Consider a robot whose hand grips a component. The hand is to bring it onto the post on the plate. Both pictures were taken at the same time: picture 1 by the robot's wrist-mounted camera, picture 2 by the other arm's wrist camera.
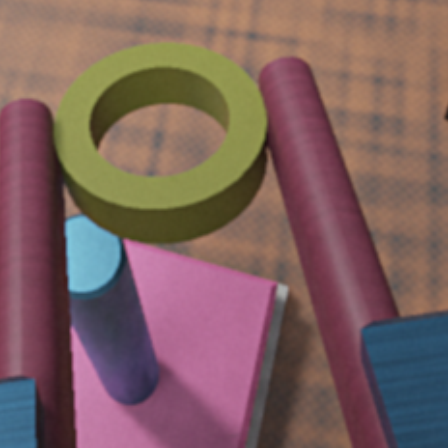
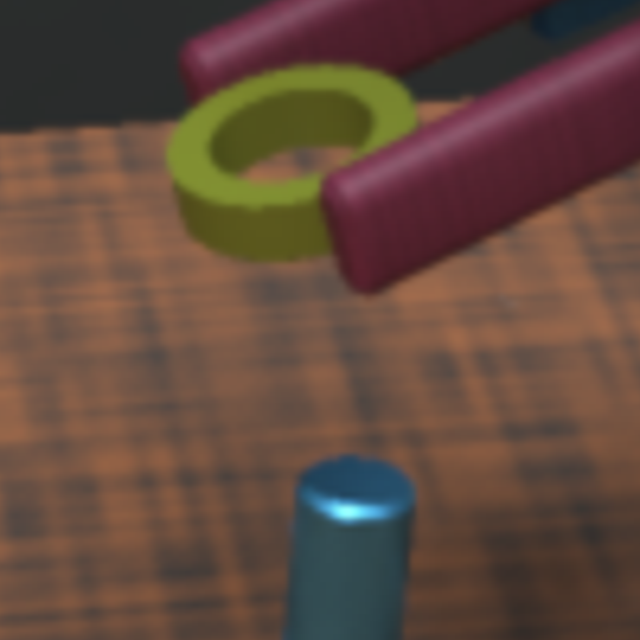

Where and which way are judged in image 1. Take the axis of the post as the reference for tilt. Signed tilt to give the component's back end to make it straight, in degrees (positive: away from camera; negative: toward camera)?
-16°

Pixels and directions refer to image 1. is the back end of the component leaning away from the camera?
yes

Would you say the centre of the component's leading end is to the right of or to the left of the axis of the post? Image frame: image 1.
right

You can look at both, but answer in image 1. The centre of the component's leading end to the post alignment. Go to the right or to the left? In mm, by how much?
left, 10 mm
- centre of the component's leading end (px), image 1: [164, 156]
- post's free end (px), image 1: [83, 253]
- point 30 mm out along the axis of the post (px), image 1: [36, 133]
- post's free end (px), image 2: [357, 480]
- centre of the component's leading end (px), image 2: [303, 192]
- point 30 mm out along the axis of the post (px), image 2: [394, 101]
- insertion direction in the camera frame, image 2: [-0.05, 0.87, 0.49]
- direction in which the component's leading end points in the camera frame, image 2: [0.21, 0.79, 0.57]
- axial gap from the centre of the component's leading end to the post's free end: 19 mm
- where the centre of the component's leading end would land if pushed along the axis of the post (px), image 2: [283, 421]
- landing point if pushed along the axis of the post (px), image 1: [174, 227]

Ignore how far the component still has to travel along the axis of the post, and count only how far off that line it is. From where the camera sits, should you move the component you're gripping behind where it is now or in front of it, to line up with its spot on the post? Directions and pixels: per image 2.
In front

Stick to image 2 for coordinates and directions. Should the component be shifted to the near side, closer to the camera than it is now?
Yes
